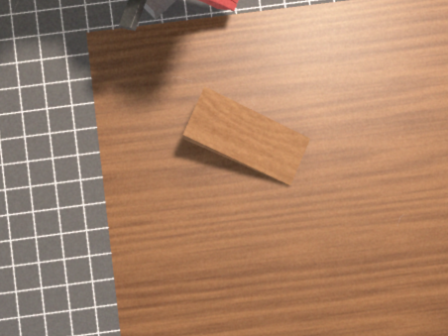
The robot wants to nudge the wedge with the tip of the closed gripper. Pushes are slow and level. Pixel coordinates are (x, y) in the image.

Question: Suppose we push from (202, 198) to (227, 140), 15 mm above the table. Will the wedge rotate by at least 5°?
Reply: No.
